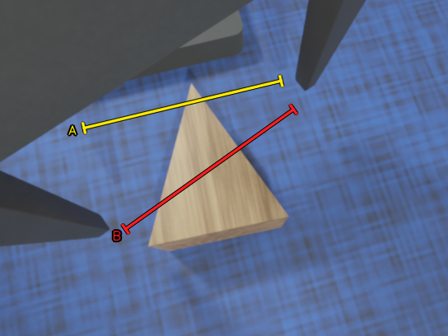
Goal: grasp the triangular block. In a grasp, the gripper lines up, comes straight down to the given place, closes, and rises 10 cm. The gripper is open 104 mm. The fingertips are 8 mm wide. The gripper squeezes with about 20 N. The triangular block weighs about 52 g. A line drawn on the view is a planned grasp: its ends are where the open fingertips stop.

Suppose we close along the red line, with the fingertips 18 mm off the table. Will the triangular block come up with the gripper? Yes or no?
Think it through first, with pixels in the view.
Open fingertips: [125, 229] and [293, 109]
Way in: clear.
The fingers overlap it by 23 mm from their tips.
Width at the pads: 35 mm
Once gripped, the pads press on it about 25° from head-on.
Weight: about 52 g
Center of mass: [213, 188], 10 mm horizontally from the middle of where it's gripped
The pads can hold that.
Answer: Yes
